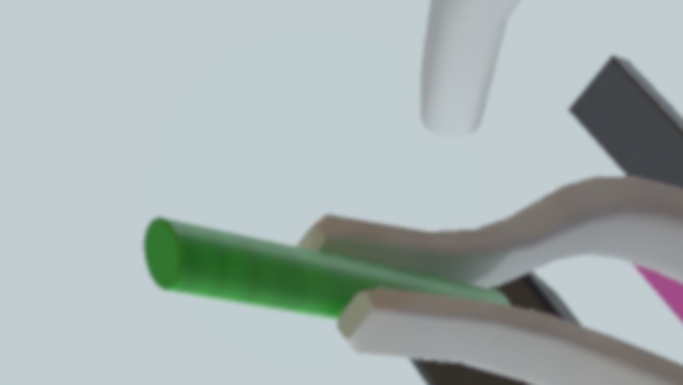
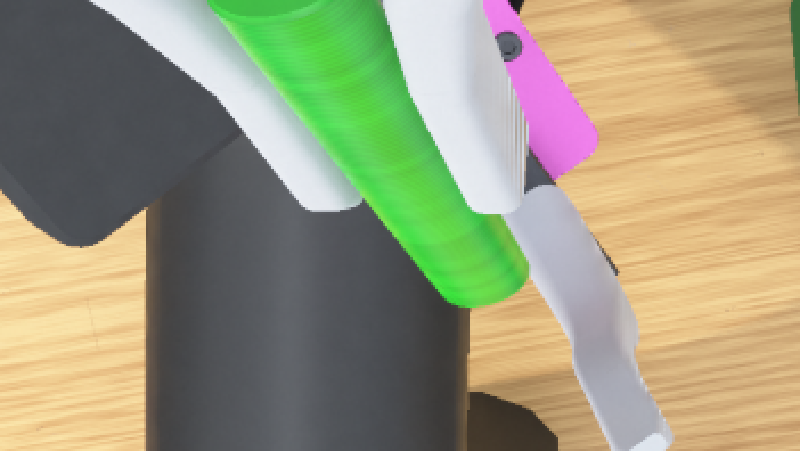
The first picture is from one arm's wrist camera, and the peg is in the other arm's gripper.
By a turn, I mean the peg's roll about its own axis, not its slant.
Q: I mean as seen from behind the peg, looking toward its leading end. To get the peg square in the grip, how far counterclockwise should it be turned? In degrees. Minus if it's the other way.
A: -16.8
